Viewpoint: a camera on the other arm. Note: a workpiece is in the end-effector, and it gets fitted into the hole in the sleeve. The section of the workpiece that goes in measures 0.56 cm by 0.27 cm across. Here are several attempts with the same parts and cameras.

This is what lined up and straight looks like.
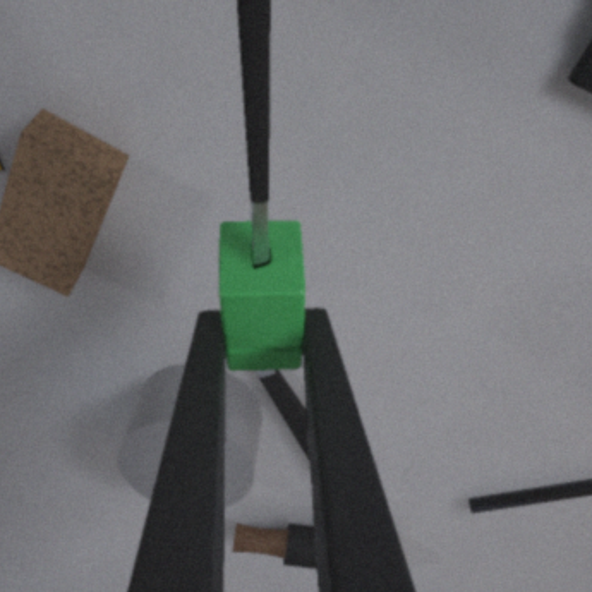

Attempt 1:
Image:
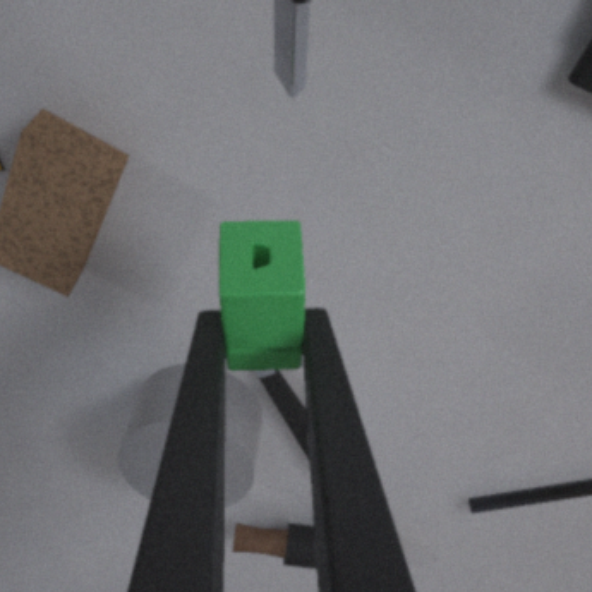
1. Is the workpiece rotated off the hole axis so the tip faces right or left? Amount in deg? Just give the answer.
0°
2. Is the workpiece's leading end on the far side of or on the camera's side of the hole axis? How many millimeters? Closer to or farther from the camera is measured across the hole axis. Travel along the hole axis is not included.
far side, 1.5 mm
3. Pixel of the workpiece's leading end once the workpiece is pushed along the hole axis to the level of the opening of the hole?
(288, 248)
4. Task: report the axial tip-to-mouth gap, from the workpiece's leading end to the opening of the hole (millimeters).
31.1 mm

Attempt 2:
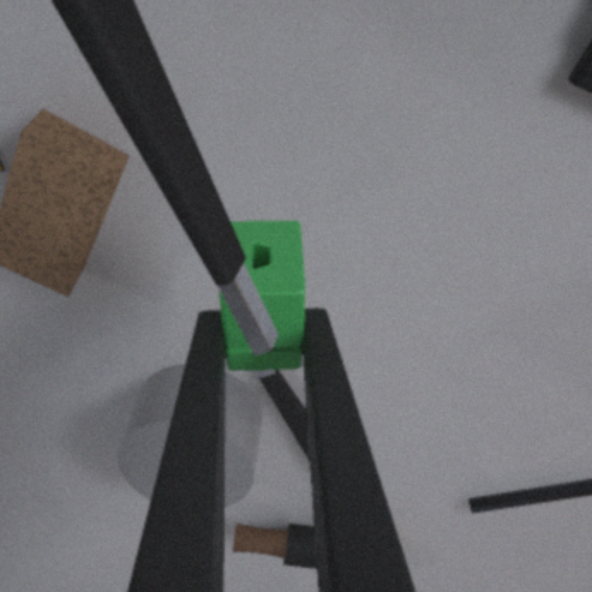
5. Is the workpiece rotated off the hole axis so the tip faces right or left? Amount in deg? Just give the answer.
right, 20°
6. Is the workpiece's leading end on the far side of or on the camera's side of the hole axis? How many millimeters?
camera's side, 21.2 mm
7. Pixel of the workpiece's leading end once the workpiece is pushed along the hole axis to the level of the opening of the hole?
(267, 353)
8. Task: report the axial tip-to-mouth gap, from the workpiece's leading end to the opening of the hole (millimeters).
2.8 mm

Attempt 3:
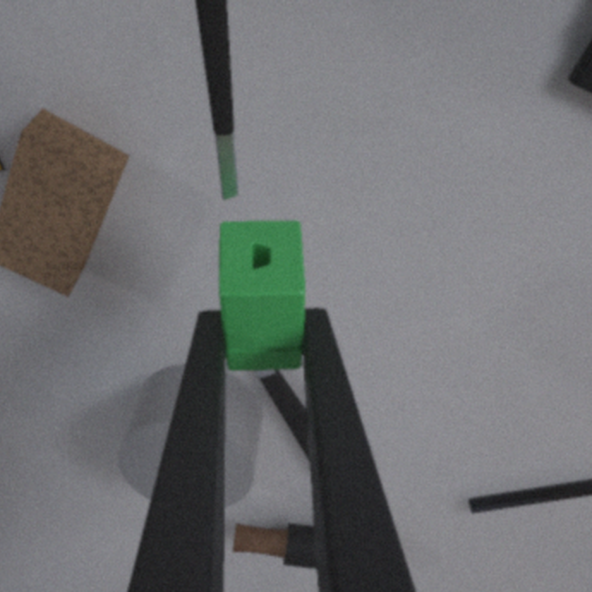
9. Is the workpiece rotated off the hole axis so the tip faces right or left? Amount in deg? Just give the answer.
right, 1°
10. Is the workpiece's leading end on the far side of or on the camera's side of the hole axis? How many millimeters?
far side, 4.8 mm
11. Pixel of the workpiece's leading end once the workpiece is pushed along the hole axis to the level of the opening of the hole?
(233, 236)
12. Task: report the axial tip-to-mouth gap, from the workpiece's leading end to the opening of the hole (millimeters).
10.8 mm

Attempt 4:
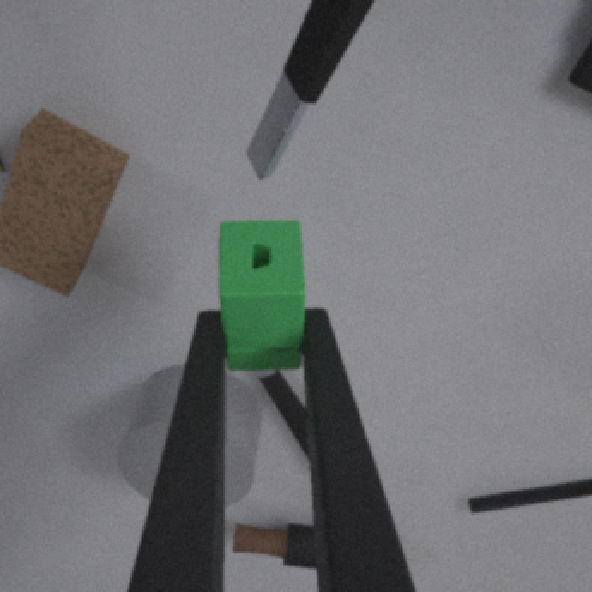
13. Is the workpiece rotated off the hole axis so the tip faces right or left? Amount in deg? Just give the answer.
left, 23°
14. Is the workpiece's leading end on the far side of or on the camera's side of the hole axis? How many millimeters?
camera's side, 2.0 mm
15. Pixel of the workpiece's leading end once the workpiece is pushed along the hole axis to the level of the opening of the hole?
(262, 263)
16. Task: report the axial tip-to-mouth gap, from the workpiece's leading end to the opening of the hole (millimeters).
20.2 mm

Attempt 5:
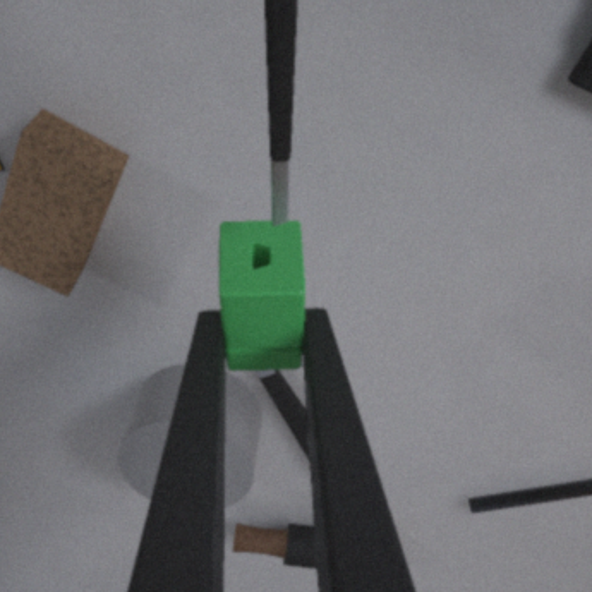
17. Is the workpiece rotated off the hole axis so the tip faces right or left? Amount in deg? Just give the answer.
0°
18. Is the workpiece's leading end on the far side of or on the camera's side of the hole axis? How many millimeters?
camera's side, 0.2 mm
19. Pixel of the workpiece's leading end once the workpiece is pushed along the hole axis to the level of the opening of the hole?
(279, 255)
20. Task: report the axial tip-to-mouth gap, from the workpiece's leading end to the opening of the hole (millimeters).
9.5 mm
